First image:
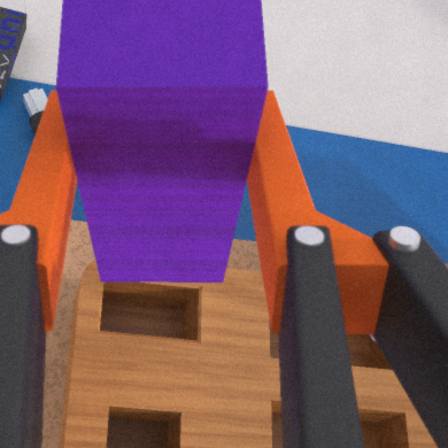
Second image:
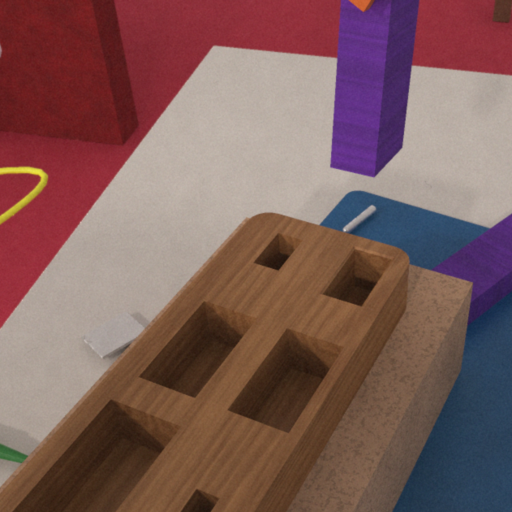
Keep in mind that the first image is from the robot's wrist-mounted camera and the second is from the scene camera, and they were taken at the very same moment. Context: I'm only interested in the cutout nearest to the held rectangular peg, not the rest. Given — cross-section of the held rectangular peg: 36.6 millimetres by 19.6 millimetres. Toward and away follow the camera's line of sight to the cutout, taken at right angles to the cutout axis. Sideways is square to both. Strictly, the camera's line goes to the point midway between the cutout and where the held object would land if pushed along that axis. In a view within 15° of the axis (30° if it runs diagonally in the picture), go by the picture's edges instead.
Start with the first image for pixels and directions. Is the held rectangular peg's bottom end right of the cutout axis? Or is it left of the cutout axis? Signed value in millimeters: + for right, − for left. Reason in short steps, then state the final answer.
Bottom at (161, 251), cutout at (150, 308)
Gap along the axis ≈ 61.3 mm
Pushed straight in, it lands at (131, 305)
Its miss has a component of 18.1 px left
Scale that way ≈ 2.68 px/mm
Offset = 18.1 / 2.68 = 6.8 mm
Answer: -6.8
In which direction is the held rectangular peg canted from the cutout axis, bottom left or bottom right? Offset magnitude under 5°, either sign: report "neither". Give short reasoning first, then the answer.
Bottom at (161, 251)
50 mm back along its center line: (161, 182)
If it were straight, that would be at (198, 184)
The difference has a component of 32.6 px left
At about 4.03 px/mm, that's 32.6 / 4.03 = 8.1 mm
Its top leans asin(8.1 / 50) = 9° that way, so its bottom points right
Answer: Right
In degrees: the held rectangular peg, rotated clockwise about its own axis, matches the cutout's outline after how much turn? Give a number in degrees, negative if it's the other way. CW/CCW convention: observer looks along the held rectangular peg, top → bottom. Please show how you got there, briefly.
Across its bottom, its midline runs from (101, 250) to (221, 251)
Matched to the cutout, that would run from (102, 248) to (221, 254)
So it's rolled about 3° counterclockwise
Answer: +3
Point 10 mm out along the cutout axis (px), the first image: (155, 301)
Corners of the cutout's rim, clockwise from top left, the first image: (104, 277), (199, 287), (198, 339), (100, 330)
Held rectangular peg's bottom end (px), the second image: (367, 157)
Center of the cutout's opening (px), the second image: (358, 275)
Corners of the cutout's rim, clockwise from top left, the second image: (355, 247), (392, 258), (361, 305), (322, 292)
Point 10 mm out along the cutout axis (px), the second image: (358, 258)
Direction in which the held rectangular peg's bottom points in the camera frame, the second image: [-0.07, 0.83, 0.55]
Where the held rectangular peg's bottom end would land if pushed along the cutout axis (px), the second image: (365, 266)
